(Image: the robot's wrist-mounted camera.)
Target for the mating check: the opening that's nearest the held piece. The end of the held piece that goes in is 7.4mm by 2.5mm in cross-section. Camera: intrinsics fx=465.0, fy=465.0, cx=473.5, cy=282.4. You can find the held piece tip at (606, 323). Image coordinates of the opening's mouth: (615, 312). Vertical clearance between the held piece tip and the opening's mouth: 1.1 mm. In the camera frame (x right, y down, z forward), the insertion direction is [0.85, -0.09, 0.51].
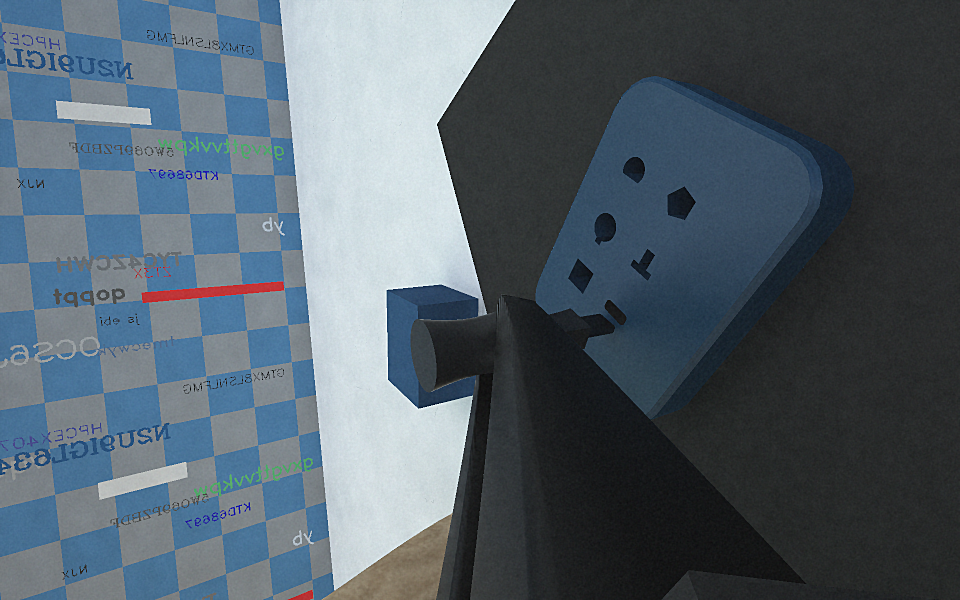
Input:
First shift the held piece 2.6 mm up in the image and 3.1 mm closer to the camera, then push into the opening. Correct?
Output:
No. Tilt the held piece's rear end 5° closer to the camera, pivoting on its tip. Twist it 10° clockwise, as seen from its rear end. Then make that move, and slide it straight in.

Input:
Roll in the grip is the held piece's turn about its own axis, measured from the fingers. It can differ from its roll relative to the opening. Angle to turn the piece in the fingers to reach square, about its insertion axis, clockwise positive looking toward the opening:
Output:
+5°

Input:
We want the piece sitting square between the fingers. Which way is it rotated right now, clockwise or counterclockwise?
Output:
Right now it's rotated counterclockwise, by 5°.

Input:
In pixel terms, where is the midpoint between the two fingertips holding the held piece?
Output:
(504, 332)

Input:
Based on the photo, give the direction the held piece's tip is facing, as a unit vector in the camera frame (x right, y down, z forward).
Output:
[0.90, -0.10, 0.43]

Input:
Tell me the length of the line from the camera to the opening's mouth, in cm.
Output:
13.9 cm

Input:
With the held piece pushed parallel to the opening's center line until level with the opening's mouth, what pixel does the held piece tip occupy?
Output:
(609, 322)
